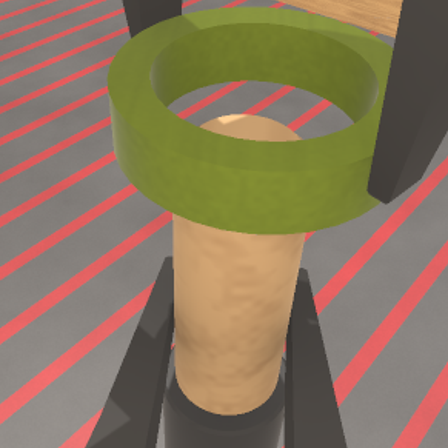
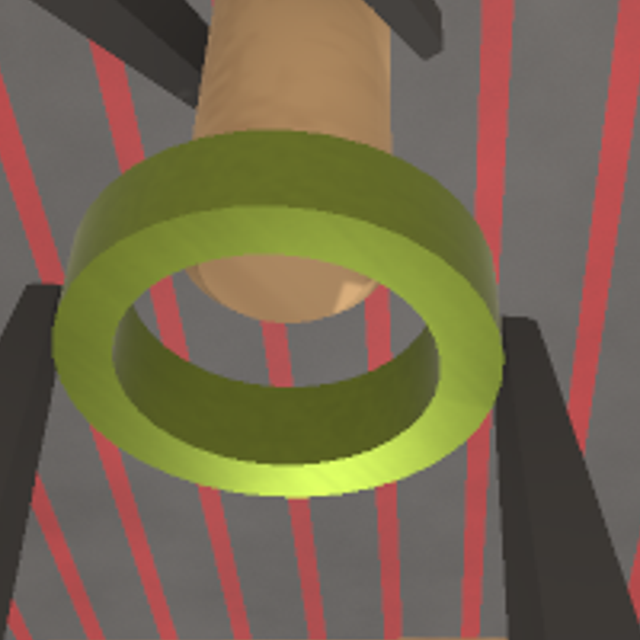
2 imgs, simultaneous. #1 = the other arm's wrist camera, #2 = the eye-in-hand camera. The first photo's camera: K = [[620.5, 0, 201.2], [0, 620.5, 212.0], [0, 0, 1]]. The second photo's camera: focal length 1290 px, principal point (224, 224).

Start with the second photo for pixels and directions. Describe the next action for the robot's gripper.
It's lined up and straight, so push it straight on.
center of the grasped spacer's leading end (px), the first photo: (257, 135)
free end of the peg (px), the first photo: (245, 147)
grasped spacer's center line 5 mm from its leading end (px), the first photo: (260, 100)
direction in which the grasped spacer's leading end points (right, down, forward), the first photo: [-0.02, 0.73, 0.68]
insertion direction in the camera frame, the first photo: [-0.02, 0.73, 0.68]
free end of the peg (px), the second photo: (282, 266)
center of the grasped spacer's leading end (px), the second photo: (280, 289)
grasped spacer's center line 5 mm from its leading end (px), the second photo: (277, 335)
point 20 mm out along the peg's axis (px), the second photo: (267, 468)
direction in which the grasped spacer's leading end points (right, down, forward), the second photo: [0.08, -0.70, 0.71]
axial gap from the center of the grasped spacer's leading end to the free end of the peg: 1 mm
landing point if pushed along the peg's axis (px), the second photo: (280, 282)
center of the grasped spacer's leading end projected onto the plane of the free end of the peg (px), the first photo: (256, 141)
